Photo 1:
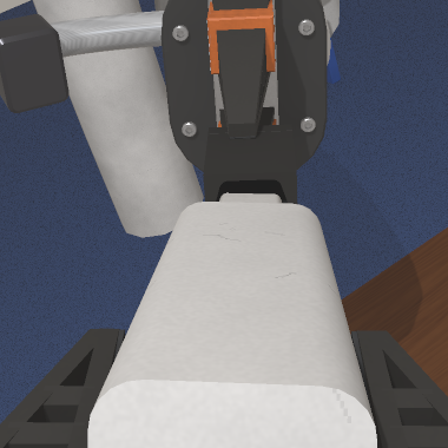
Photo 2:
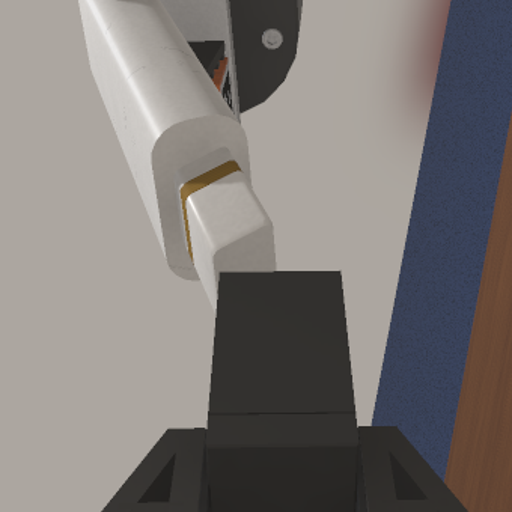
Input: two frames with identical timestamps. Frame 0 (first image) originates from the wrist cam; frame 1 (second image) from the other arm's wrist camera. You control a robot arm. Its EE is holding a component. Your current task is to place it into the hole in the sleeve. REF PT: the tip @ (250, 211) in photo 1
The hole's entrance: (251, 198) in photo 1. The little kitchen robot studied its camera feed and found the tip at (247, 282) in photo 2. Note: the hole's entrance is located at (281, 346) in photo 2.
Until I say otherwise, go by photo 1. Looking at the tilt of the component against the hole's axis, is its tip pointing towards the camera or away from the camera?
Away

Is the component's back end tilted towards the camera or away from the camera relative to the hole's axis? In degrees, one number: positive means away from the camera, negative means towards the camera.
-19

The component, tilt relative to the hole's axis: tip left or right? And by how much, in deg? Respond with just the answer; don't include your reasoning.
Right, 1°

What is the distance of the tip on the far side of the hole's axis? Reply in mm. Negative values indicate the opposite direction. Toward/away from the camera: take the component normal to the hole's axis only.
-4

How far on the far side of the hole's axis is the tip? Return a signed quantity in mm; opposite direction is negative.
-4

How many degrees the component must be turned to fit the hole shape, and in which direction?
3° counterclockwise

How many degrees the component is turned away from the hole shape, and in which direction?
3° clockwise
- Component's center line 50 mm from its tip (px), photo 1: (243, 296)
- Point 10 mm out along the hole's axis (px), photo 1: (250, 222)
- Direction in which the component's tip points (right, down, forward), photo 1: [0.05, -0.11, 0.99]
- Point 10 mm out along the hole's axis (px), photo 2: (280, 292)
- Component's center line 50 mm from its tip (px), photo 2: (160, 111)
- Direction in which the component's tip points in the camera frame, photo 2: [0.32, 0.46, -0.83]
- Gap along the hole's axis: 12 mm
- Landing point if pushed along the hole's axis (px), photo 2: (244, 348)
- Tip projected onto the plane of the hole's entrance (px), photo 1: (250, 182)
